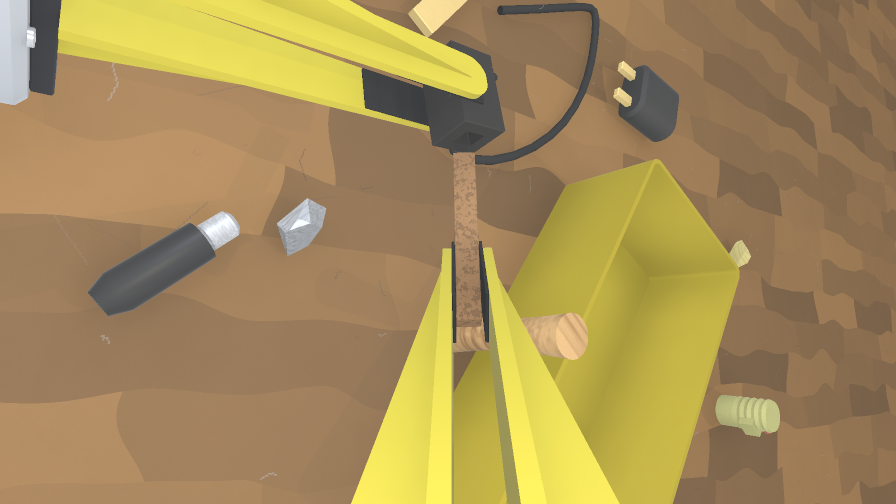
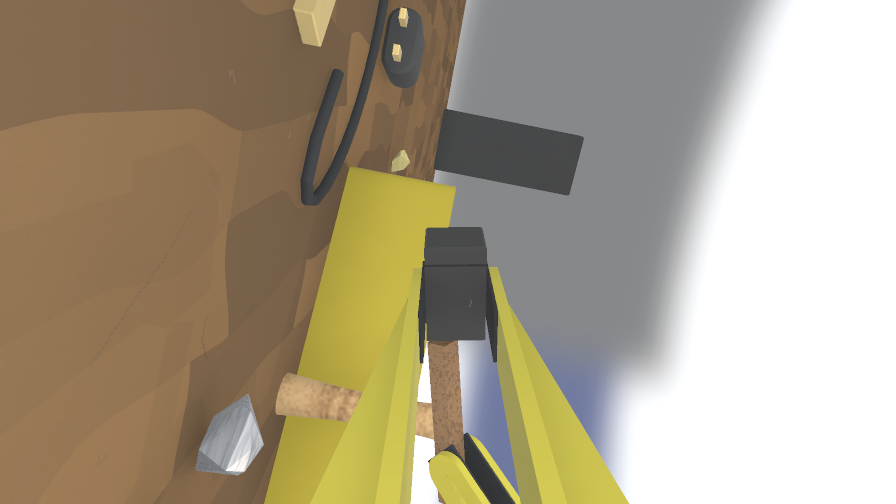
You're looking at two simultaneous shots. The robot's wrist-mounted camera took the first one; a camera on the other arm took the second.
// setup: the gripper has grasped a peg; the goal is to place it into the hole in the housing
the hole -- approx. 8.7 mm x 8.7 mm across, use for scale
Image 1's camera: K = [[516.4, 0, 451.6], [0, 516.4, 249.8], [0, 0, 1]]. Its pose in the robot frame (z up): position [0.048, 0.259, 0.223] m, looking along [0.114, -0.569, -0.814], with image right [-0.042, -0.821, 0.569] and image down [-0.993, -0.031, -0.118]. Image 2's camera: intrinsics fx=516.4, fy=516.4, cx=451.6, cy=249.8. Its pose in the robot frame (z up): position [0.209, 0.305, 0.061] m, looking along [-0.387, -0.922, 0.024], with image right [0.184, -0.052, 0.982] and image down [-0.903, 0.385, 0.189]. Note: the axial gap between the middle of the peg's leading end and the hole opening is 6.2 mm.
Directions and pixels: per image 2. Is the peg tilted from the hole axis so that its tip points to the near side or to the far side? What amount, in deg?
far side, 11.6°
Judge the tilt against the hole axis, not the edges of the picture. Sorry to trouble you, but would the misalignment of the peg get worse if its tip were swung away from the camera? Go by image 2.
Yes
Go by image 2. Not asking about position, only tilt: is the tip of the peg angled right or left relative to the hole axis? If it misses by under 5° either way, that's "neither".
neither
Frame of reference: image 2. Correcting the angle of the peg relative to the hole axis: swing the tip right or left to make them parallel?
right
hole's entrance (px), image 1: [468, 139]
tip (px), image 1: [463, 158]
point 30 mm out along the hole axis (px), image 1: [481, 212]
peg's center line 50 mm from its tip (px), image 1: [467, 280]
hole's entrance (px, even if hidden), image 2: [455, 326]
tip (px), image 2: [442, 340]
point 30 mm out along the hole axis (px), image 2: [455, 393]
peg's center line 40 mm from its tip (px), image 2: [449, 440]
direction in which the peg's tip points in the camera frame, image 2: [-0.06, -0.98, -0.19]
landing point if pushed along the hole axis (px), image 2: [442, 326]
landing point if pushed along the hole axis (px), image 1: [461, 144]
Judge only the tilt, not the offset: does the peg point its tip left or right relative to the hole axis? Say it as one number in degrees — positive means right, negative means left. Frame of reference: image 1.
6.5
